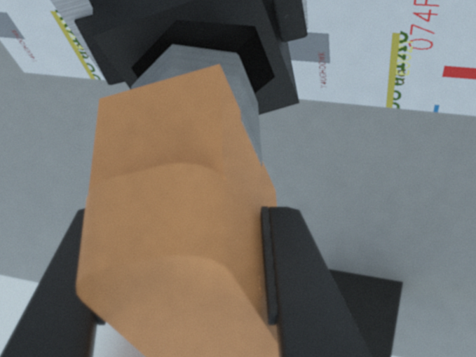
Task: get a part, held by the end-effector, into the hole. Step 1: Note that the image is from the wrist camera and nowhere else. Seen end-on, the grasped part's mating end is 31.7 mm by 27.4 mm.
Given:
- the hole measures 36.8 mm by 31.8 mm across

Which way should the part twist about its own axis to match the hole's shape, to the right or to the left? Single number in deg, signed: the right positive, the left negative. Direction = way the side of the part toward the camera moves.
-0.6

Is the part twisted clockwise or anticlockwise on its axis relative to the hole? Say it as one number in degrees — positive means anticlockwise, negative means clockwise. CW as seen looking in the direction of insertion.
-0.6

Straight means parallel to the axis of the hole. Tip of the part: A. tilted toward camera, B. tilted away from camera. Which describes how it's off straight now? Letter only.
B

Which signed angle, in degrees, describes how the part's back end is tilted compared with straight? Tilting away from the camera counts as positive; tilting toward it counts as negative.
-4.9°

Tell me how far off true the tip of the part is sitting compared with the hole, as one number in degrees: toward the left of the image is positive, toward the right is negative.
-3.6°

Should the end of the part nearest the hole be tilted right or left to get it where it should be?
left

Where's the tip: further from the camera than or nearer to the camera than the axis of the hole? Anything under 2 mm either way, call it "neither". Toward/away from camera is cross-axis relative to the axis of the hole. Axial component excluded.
neither

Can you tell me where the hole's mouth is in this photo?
(204, 72)

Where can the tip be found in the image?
(195, 90)

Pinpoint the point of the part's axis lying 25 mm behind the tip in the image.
(195, 168)

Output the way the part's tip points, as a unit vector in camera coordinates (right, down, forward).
[-0.01, -0.84, 0.55]

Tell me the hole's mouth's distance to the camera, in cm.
16.3 cm

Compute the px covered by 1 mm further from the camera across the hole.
2.8

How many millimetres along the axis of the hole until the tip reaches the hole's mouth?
4.5 mm

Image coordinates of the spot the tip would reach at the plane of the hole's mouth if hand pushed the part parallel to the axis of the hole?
(194, 76)

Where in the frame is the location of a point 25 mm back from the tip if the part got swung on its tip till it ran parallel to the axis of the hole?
(203, 173)
